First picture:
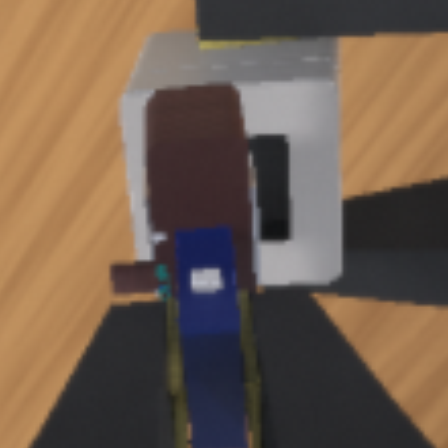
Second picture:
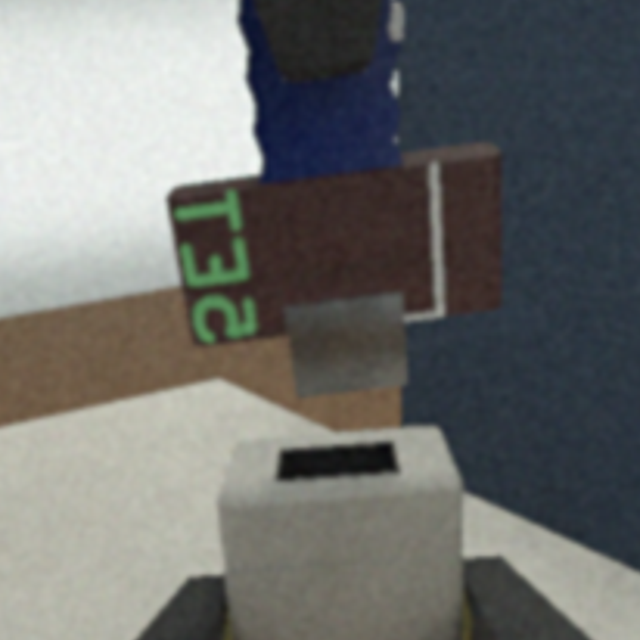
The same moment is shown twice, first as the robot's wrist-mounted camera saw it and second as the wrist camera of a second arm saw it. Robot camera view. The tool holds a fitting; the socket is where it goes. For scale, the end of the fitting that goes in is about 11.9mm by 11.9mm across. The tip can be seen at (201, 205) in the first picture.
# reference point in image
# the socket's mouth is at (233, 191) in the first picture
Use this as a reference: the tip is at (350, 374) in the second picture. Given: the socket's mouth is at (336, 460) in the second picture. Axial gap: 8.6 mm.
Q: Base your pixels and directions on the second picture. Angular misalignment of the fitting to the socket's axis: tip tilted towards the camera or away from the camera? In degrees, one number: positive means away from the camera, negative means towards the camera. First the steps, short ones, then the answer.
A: If it were straight, the fitting would be seen about 79° from end-on
It's seen about 73° from end-on
Its tail end leans 79 - 73 = 6° towards the camera, so its tip points away from the camera
=> 6
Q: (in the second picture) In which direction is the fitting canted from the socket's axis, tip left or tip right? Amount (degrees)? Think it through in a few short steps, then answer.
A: Tip at (350, 374)
20 mm back along its center line: (330, 171)
If it were straight, that would be at (338, 168)
The difference has a component of 8.9 px left
At about 10.06 px/mm, that's 8.9 / 10.06 = 0.9 mm
Its tail end leans asin(0.9 / 20) = 3° that way, so its tip points right
=> right, 3°
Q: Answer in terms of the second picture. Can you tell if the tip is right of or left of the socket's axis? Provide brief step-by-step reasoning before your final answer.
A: Tip at (350, 374), socket at (336, 460)
Gap along the axis ≈ 8.6 mm
Pushed straight in, it lands at (354, 452)
Its miss has a component of 18.1 px right
Scale that way ≈ 8.76 px/mm
Offset = 18.1 / 8.76 = 2.1 mm
=> right
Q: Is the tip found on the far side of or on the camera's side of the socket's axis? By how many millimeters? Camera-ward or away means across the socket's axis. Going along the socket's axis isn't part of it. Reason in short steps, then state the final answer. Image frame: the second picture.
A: The second picture: tip at (350, 374), socket at (336, 460)
The first picture: tip at (201, 205), socket at (233, 191)
Let g be the gap along the axis, d the offset away from the second picture's camera, and s the offset to the right in the second picture
s ≈ 2.1 mm
In the second picture it looks 9.1 mm out along the axis: 0.96 g + 0.27 d = 9.1
In the first picture it looks -3.3 mm across the axis (right is positive): -0.98 d - 0.21 s = -3.3
Solving: g = 8.7 mm, d = 2.9 mm
=> far side, 2.9 mm
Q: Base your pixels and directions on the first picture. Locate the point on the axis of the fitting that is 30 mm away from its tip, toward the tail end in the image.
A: (211, 342)
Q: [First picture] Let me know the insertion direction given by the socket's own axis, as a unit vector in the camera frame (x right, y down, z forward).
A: [0.13, -0.58, 0.80]
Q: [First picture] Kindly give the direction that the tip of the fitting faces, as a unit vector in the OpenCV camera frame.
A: [0.01, -0.61, 0.79]
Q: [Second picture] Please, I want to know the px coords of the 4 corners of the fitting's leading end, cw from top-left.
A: (300, 365), (397, 353), (405, 385), (299, 397)
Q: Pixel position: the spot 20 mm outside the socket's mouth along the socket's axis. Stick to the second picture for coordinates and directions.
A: (324, 266)
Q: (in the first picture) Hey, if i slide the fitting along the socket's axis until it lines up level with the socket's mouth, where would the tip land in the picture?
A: (207, 176)
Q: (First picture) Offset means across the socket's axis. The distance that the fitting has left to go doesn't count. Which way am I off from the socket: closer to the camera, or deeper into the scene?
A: Closer to the camera.
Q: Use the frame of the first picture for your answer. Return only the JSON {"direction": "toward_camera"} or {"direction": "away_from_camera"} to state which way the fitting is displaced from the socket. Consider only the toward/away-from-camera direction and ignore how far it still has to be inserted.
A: {"direction": "toward_camera"}
